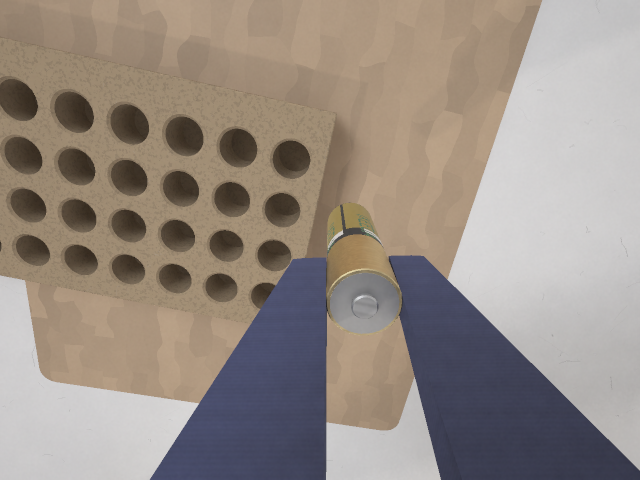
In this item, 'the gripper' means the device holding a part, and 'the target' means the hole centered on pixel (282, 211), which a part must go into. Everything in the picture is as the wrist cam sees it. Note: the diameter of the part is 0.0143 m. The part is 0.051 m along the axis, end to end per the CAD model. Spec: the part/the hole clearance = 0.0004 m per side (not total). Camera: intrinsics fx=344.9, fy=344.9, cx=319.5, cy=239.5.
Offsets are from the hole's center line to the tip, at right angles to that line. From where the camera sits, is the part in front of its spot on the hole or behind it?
in front
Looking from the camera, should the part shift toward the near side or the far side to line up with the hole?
Far side
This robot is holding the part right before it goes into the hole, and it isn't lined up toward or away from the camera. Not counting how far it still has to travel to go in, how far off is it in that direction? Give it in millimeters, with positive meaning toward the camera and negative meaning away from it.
+10.3 mm
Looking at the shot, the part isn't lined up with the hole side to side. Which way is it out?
Right
